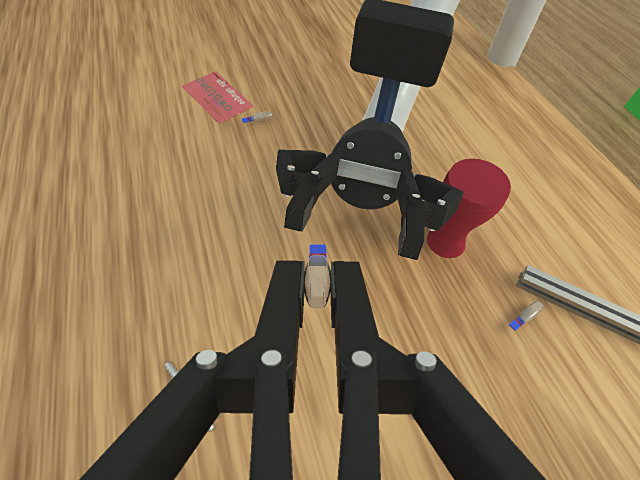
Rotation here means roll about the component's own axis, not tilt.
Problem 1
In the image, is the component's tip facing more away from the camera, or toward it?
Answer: Away
